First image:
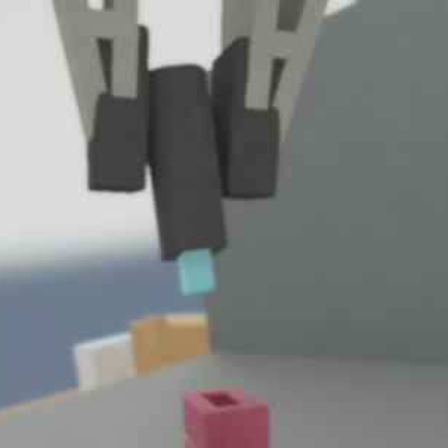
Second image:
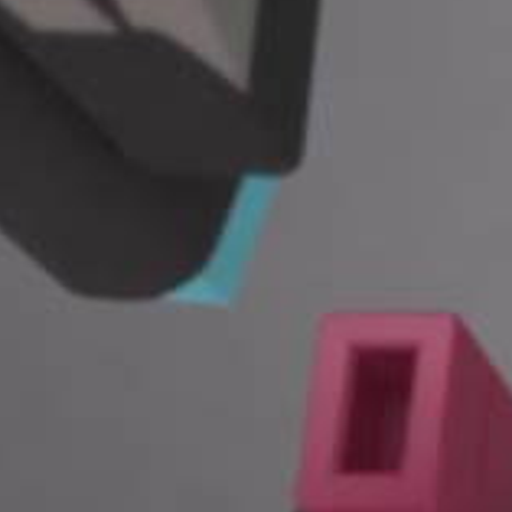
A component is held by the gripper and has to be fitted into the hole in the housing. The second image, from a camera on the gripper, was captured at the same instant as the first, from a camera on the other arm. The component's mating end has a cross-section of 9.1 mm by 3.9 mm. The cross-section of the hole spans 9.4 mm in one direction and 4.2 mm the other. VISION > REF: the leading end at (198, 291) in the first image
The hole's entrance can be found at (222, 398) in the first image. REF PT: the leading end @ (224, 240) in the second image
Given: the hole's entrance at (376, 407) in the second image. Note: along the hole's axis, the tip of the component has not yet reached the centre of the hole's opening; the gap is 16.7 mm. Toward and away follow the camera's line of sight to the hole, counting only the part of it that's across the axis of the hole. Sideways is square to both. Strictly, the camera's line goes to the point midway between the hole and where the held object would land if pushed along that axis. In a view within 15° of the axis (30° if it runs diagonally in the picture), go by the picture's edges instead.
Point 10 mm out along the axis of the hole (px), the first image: (220, 335)
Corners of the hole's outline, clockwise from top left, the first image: (202, 393), (226, 391), (245, 403), (218, 406)
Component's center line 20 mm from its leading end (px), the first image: (180, 160)
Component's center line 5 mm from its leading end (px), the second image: (174, 183)
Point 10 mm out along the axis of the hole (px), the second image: (312, 339)
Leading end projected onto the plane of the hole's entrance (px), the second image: (345, 369)
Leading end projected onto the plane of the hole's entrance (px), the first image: (202, 396)

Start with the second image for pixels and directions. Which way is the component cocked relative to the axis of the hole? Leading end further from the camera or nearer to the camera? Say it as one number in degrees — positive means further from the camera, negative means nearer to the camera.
-7

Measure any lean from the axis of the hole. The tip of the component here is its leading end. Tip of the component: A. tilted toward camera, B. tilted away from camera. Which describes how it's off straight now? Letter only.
A

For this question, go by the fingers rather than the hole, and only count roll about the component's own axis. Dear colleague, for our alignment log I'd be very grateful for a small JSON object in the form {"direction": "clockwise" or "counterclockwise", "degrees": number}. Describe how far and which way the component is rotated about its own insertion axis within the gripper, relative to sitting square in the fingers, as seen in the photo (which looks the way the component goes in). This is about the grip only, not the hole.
{"direction": "clockwise", "degrees": 8}

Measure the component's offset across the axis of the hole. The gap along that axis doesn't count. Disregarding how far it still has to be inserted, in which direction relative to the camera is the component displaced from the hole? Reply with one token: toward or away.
away

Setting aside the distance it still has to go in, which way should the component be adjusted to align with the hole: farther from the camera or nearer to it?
Nearer

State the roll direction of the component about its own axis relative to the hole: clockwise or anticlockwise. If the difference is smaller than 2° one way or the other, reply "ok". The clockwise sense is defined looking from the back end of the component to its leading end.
Clockwise

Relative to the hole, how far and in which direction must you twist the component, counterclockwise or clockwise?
Twist it 7° counterclockwise.

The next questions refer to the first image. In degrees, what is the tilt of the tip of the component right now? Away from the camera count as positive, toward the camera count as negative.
-4°

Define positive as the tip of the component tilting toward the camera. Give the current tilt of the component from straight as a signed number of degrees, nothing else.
4

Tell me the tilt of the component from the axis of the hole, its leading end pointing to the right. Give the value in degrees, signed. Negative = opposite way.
5

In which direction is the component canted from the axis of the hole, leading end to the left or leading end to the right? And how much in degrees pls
5° right
